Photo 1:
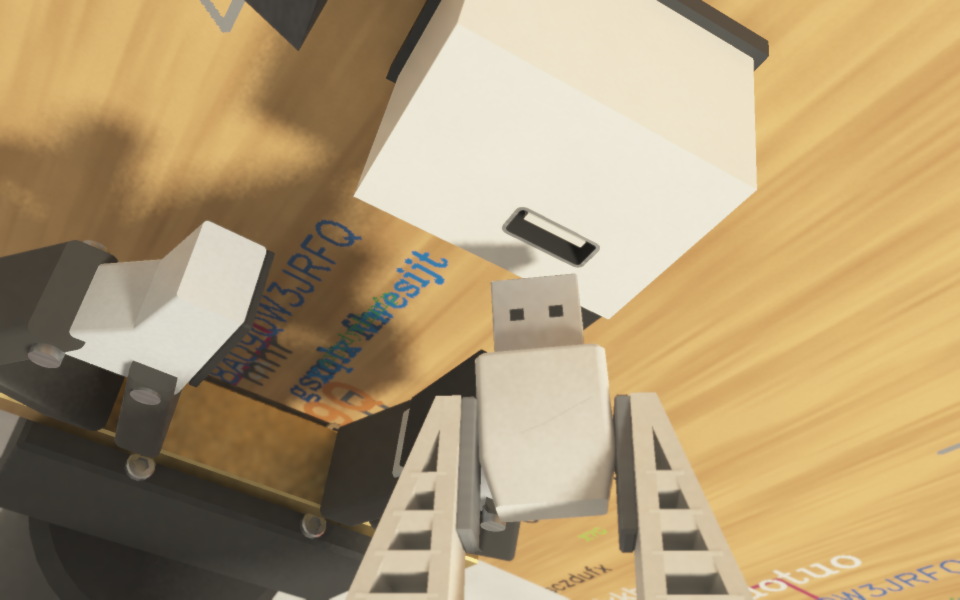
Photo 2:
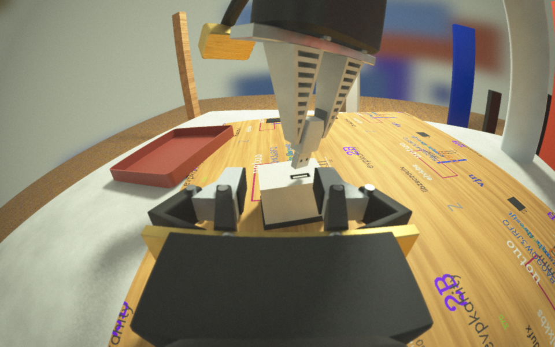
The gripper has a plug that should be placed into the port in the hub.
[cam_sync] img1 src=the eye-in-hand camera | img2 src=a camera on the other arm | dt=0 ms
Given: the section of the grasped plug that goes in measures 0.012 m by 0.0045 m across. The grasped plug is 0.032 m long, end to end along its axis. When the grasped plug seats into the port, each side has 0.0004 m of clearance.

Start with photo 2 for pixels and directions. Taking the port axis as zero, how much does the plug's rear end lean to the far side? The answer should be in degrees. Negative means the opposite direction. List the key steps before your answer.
If it were straight, the plug would be seen about 63° from end-on
It's seen about 63° from end-on
Its rear end leans 63 - 63 = 0°
Final answer: 0
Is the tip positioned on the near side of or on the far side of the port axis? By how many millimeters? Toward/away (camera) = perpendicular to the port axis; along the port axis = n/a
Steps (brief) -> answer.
Photo 2: tip at [299, 166], port at [300, 176]
Photo 1: tip at [534, 284], port at [550, 238]
Let g be the gap along the axis, d the offset away from photo 2's camera, and s the offset to the right in photo 2
s ≈ -0.3 mm
In photo 2 it looks 6.3 mm out along the axis: 0.87 g + 0.5 d = 6.3
In photo 1 it looks 6.7 mm out along the axis: 0.73 g - 0.56 d + 0.4 s = 6.7
Solving: g = 8.1 mm, d = -1.6 mm
Final answer: 1.6 mm to the near side
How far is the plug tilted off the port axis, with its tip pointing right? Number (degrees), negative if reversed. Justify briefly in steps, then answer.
Tip at [299, 166]
30 mm back along its center line: [311, 122]
If it were straight, that would be at [297, 120]
The difference has a component of 14.5 px right
At about 1.72 px/mm, that's 14.5 / 1.72 = 8.4 mm
Its rear end leans asin(8.4 / 30) = 16° that way, so its tip points left
Final answer: -16
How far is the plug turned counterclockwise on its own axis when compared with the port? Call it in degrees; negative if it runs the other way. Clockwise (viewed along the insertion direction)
+33
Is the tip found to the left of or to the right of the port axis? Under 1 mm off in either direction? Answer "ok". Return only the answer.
ok
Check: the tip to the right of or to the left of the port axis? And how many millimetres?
0.3 mm left
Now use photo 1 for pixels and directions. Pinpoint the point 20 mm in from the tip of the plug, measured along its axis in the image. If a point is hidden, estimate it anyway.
[545, 418]
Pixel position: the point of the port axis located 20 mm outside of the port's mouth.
[532, 347]
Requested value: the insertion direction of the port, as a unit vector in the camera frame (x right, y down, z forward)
[0.17, -0.76, 0.63]
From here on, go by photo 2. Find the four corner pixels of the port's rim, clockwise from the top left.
[290, 175], [308, 172], [310, 176], [291, 179]
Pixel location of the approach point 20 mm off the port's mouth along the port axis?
[298, 148]
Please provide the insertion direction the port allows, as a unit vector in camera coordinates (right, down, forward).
[0.09, 0.87, 0.48]
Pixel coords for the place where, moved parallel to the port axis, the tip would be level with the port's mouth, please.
[299, 177]
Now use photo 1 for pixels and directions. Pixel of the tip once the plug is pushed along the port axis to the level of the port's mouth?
[542, 241]
